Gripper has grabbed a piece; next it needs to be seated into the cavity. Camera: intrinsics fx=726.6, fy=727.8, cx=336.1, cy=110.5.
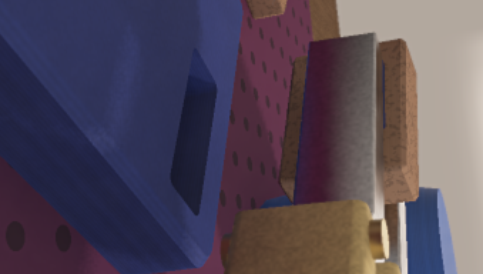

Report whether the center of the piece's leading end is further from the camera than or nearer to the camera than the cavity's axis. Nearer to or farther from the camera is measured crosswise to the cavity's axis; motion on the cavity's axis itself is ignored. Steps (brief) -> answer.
Leading end at (294, 133), cavity at (196, 128)
Gap along the axis ≈ 15.9 mm
Pushed straight in, it lands at (213, 145)
Its miss has a component of 14.1 px further from the camera
Scale that way ≈ 2.05 px/mm
Offset = 14.1 / 2.05 = 6.9 mm
=> Further

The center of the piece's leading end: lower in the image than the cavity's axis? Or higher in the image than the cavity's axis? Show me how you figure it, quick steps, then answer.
Leading end at (294, 133), cavity at (196, 128)
Gap along the axis ≈ 15.9 mm
Pushed straight in, it lands at (213, 145)
Its miss has a component of 19.7 px toward the bottom of the picture
Scale that way ≈ 5.51 px/mm
Offset = 19.7 / 5.51 = 3.6 mm
=> Lower

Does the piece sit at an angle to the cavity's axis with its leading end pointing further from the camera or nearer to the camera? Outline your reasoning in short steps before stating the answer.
If it were straight, the piece would be seen about 75° from end-on
It's seen about 71° from end-on
Its tail end leans 75 - 71 = 4° nearer to the camera, so its leading end points further from the camera
=> Further
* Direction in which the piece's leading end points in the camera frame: [-0.95, 0.15, 0.27]
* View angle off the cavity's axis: 68°
